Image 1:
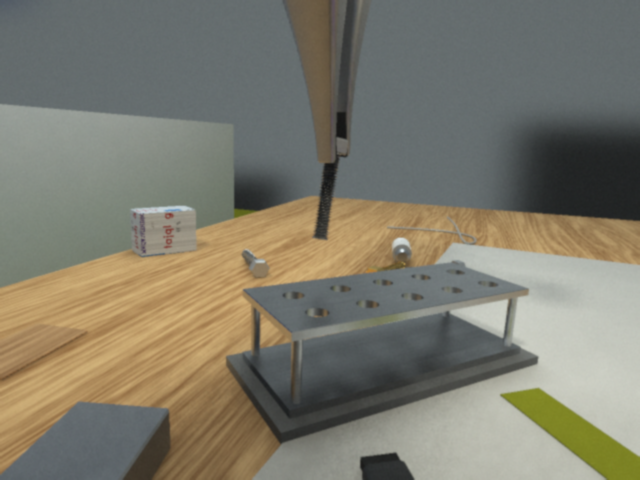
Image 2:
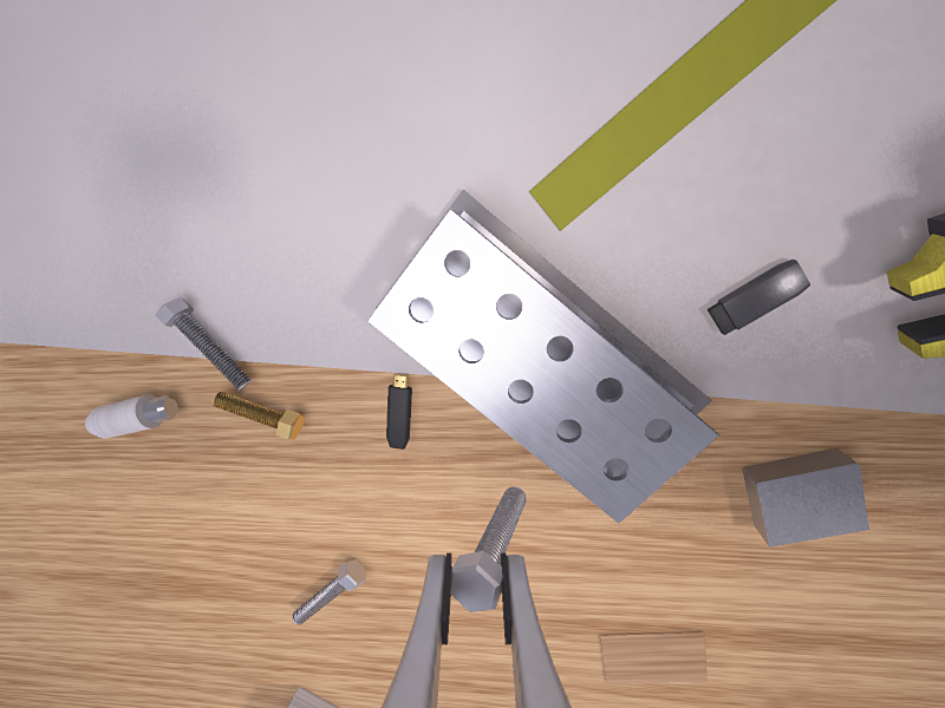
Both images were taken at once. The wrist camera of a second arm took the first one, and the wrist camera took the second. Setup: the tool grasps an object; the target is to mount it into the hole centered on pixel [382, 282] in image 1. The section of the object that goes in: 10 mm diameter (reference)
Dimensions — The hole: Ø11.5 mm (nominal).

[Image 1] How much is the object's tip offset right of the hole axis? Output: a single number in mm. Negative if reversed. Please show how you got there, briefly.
Tip at [320, 239], hole at [382, 282]
Gap along the axis ≈ 20.8 mm
Pushed straight in, it lands at [318, 272]
Its miss has a component of 64.4 px left
Scale that way ≈ 1.7 px/mm
Offset = 64.4 / 1.7 = 37.9 mm
=> -37.9
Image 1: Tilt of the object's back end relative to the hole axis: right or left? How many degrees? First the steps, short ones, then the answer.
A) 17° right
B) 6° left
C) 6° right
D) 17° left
Tip at [320, 239]
30 mm back along its center line: [327, 189]
If it were straight, that would be at [321, 188]
The difference has a component of 5.1 px right
At about 1.7 px/mm, that's 5.1 / 1.7 = 3.0 mm
Its back end leans asin(3.0 / 30) = 6° that way, so its tip points left
=> C
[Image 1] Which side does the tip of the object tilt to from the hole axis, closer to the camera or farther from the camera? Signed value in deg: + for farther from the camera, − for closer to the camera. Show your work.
If it were straight, the object would be seen about 78° from end-on
It's seen about 86° from end-on
Its back end leans 86 - 78 = 8° farther from the camera, so its tip points closer to the camera
=> -8
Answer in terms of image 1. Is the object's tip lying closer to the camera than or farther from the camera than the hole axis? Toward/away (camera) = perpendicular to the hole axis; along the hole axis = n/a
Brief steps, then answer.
Image 1: tip at [320, 239], hole at [382, 282]
Image 2: tip at [515, 496], hole at [520, 391]
Let g be the gap along the axis, d the offset away from image 1's camera, and s the offset to the right in image 1
s ≈ -37.9 mm
In image 1 it looks 22.8 mm out along the axis: 0.96 g + 0.29 d + 0.02 s = 22.8
In image 2 it looks 2.7 mm across the axis (right is positive): -0.92 d - 0.38 s = 2.7
Solving: g = 20.7 mm, d = 12.7 mm
=> farther
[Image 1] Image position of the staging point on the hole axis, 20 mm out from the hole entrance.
[385, 248]
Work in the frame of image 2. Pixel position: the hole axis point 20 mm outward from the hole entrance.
[518, 408]
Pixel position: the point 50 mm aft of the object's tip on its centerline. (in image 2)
[481, 571]
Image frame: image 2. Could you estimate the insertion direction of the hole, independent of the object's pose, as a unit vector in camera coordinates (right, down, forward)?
[0.13, -0.27, 0.95]
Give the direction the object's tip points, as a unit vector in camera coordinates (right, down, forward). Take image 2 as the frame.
[0.30, -0.21, 0.93]
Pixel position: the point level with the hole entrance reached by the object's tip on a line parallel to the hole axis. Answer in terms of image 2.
[517, 472]
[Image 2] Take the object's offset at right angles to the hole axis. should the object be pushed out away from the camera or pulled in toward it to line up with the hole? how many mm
pulled in toward the camera, 39.9 mm
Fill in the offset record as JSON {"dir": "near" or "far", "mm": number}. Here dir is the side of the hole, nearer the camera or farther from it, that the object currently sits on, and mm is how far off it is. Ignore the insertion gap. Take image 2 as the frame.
{"dir": "far", "mm": 39.9}
